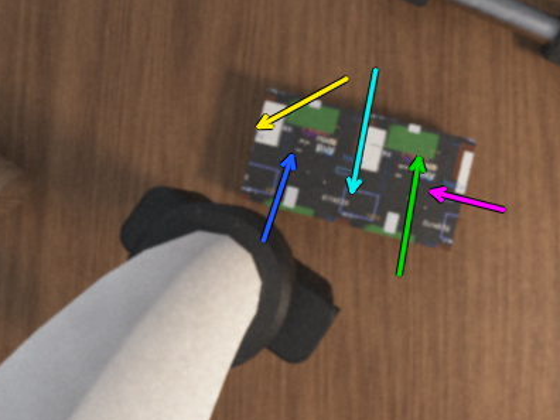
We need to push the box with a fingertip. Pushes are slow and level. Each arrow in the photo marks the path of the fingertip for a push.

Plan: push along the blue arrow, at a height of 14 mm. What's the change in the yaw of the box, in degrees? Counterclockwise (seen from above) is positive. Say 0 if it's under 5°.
-25
